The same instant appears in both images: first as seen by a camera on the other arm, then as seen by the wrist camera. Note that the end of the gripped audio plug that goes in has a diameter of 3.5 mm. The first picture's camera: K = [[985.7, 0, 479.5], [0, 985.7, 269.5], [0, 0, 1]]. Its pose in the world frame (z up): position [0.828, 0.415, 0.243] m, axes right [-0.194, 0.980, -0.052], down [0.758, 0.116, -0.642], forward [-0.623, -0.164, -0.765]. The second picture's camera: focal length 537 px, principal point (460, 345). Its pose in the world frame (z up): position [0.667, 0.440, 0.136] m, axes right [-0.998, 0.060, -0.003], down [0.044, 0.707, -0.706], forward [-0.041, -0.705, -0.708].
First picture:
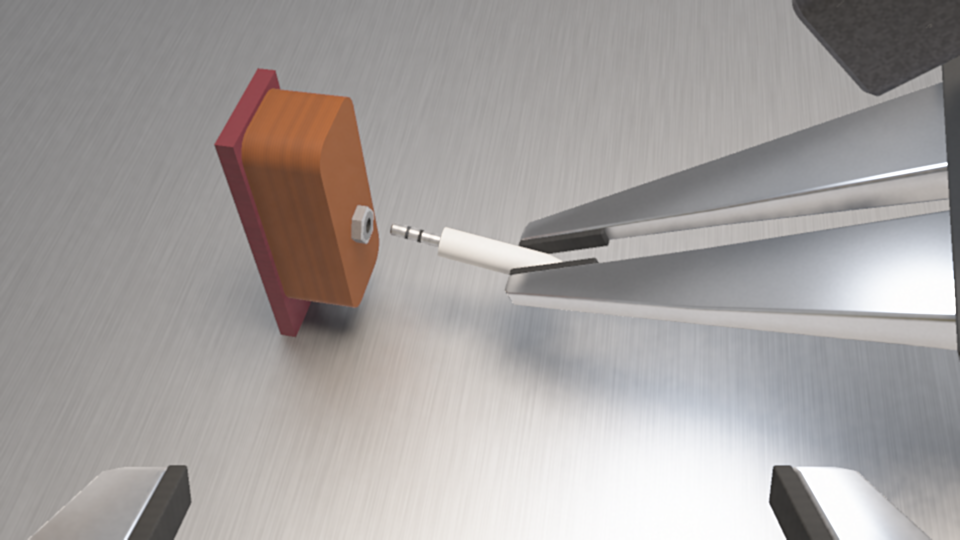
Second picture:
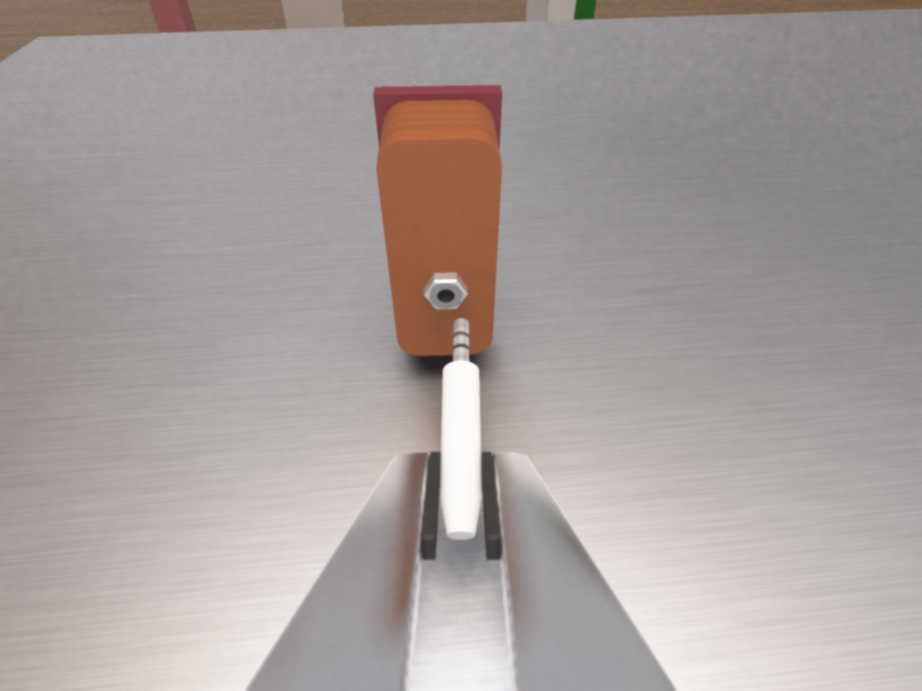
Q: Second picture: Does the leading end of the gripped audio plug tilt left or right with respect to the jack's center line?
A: right
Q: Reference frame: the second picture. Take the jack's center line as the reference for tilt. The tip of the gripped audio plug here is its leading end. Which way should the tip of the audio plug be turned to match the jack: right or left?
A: Left
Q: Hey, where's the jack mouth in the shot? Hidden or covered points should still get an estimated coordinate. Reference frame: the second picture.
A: (445, 295)
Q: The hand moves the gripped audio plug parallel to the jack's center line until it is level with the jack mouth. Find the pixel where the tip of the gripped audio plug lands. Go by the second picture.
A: (460, 307)
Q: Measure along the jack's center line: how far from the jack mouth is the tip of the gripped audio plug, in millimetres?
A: 4.8 mm
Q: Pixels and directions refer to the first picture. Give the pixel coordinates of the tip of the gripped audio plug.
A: (391, 228)
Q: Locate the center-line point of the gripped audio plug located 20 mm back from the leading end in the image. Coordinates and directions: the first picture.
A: (463, 247)
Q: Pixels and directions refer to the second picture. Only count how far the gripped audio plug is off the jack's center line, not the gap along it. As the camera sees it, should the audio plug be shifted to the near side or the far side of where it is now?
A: the near side
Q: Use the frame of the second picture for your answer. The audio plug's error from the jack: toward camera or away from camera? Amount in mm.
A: Away from camera, 3.9 mm.
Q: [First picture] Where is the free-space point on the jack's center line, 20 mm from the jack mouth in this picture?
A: (442, 235)
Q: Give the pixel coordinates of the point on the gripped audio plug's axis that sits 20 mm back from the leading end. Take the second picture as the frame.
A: (461, 395)
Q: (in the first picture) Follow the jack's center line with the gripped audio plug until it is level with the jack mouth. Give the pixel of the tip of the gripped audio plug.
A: (373, 226)
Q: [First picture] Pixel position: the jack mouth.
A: (368, 225)
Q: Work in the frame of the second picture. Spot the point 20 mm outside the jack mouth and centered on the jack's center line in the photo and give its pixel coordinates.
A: (447, 357)
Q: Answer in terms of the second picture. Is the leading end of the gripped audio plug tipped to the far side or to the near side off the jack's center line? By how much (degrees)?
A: 9° to the near side
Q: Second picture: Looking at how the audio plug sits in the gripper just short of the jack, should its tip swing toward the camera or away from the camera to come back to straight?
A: Its tip should swing 9° away from the camera.
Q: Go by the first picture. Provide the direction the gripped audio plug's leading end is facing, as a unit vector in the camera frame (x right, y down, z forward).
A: [-0.96, -0.26, 0.08]
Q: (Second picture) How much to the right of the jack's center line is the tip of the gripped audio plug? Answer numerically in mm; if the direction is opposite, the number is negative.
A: +3.3
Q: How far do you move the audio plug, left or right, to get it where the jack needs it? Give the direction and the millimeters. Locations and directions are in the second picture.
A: 3.3 mm left
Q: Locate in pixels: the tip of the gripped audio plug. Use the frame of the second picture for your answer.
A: (461, 321)
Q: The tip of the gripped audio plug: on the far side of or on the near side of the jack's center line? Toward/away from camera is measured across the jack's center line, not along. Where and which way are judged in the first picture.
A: far side
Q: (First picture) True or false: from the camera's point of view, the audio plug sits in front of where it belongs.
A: False
